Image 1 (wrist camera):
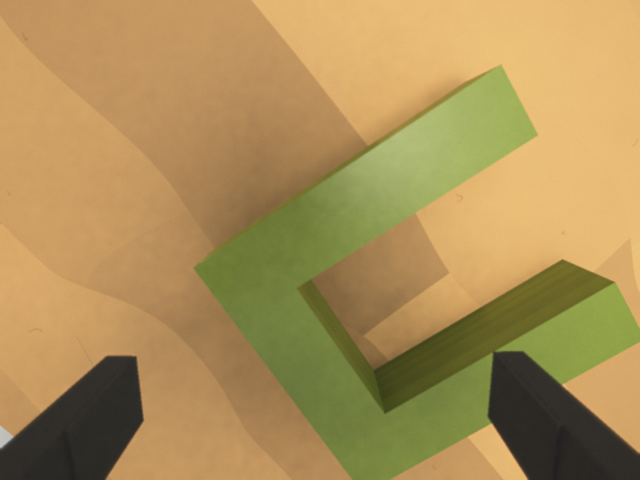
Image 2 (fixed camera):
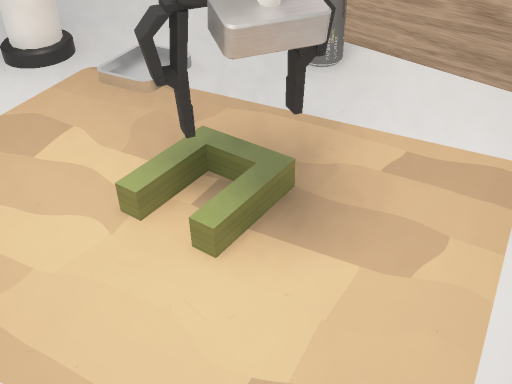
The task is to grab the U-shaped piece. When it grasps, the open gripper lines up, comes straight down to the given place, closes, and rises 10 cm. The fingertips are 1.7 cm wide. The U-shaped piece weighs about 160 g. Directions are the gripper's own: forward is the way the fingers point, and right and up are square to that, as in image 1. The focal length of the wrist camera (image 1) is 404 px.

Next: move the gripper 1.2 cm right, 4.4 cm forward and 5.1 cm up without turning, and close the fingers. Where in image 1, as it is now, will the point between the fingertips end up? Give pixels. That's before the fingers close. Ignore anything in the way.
[352, 164]

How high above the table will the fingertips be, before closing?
1.9 cm

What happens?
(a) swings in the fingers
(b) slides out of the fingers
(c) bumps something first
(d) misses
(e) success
c

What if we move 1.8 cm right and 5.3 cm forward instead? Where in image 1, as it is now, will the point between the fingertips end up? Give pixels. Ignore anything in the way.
[364, 305]

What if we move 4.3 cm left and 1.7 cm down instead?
[145, 450]
